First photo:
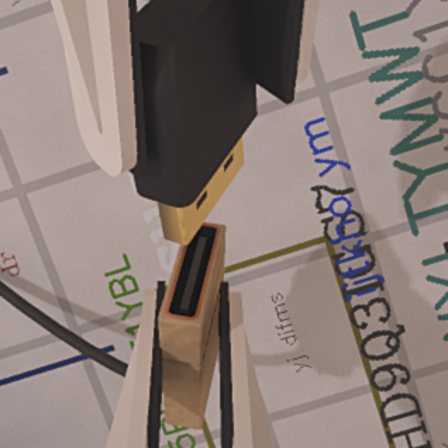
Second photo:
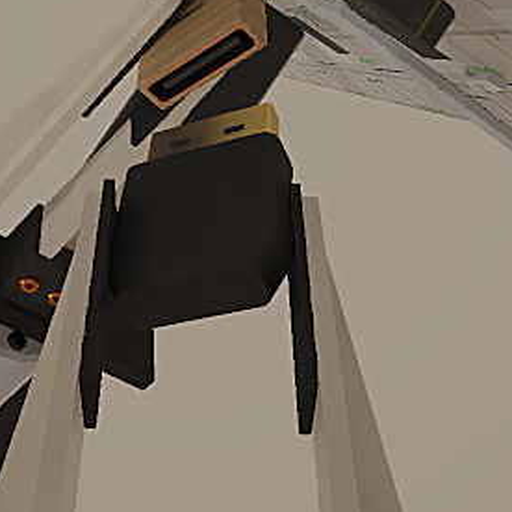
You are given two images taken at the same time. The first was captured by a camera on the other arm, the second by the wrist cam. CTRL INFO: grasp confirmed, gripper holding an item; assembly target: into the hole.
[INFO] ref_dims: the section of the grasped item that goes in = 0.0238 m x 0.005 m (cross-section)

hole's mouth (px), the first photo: (193, 268)
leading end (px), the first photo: (205, 198)
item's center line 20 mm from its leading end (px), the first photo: (195, 113)
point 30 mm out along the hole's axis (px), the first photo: (192, 153)
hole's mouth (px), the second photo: (200, 66)
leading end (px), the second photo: (214, 127)
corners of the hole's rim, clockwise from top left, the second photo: (146, 88), (240, 26), (257, 44), (163, 103)
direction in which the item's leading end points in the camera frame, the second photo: [0.12, -0.58, 0.81]
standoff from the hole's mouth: 1.8 cm
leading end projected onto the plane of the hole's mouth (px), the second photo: (214, 67)
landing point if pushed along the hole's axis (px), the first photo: (205, 262)
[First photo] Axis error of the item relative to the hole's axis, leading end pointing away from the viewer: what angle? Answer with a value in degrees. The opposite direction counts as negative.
0.8
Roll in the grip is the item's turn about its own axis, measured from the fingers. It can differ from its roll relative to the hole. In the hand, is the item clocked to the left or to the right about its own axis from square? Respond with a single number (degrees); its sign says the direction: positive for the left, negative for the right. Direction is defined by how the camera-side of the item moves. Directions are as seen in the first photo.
-23.4
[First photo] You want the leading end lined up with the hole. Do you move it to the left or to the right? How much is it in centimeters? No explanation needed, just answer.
0.2 cm left
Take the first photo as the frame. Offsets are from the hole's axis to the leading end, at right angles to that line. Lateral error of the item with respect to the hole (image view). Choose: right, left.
Right
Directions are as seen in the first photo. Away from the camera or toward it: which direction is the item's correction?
Toward the camera.
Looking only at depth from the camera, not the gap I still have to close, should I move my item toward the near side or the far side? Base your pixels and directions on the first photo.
Toward the near side.
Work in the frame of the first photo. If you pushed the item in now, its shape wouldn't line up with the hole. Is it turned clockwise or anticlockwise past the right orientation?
It's turned clockwise past it.
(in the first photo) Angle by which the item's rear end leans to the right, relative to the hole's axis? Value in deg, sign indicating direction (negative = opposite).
-5.3
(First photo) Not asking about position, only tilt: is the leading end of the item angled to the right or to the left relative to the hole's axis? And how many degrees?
5.3° right
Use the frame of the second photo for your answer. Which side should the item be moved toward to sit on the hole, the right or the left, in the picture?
left
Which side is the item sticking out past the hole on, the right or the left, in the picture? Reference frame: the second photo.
right
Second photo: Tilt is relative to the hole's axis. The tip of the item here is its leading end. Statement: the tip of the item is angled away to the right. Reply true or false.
true
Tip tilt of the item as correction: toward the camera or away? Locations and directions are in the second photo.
As correction, the tip should be tilted 2.7° toward the camera.
